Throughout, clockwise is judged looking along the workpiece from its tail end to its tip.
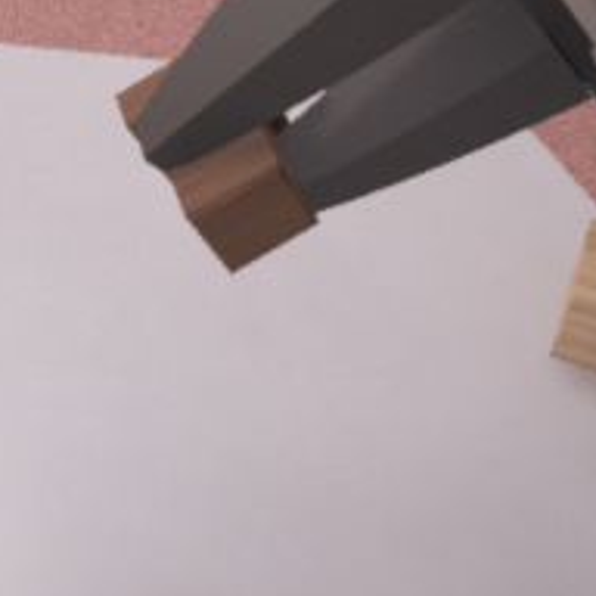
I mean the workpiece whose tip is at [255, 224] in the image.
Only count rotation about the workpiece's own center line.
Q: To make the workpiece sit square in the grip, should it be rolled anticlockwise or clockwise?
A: Clockwise
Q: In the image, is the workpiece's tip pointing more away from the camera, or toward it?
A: Toward
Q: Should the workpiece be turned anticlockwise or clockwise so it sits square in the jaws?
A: Clockwise
